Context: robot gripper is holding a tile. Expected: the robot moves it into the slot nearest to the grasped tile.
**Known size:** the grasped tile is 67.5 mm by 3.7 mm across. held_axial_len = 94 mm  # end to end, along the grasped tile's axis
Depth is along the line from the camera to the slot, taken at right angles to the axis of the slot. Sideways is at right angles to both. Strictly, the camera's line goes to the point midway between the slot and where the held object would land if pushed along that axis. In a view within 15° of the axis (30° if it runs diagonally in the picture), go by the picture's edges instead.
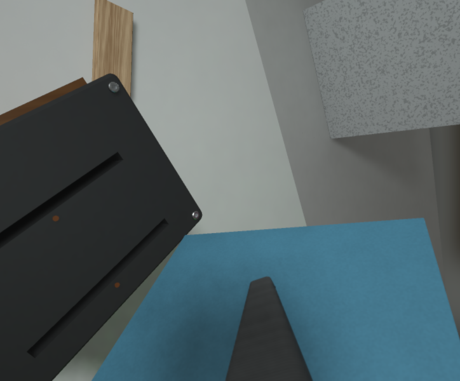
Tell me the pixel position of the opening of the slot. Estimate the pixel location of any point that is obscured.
(109, 277)
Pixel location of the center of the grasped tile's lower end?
(146, 301)
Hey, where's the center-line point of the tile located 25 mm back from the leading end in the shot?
(202, 304)
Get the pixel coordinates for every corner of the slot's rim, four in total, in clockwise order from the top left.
(26, 351), (164, 218), (168, 224), (35, 358)
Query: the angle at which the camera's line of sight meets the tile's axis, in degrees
46
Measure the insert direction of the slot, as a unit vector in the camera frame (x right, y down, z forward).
[-0.72, 0.00, 0.69]
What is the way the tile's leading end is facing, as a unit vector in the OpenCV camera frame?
[-0.88, 0.14, 0.45]
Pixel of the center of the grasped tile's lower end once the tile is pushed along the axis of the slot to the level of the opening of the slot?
(121, 287)
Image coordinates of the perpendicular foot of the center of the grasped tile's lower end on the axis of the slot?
(134, 289)
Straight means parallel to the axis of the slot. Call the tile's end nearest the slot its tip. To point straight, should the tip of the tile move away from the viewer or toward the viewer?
away
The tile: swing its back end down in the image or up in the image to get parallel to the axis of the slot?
Down
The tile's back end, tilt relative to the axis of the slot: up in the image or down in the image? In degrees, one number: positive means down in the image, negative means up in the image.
-16
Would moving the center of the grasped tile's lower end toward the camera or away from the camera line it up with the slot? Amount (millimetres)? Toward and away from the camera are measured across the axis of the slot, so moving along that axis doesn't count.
7.3 mm toward
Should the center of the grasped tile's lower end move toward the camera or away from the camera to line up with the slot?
Toward
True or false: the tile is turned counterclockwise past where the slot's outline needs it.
False
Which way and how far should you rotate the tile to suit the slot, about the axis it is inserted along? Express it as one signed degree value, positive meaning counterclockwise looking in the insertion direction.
+2°
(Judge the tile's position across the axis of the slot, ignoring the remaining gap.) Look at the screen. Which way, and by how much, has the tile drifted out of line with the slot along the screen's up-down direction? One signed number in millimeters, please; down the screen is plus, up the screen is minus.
+1.3 mm
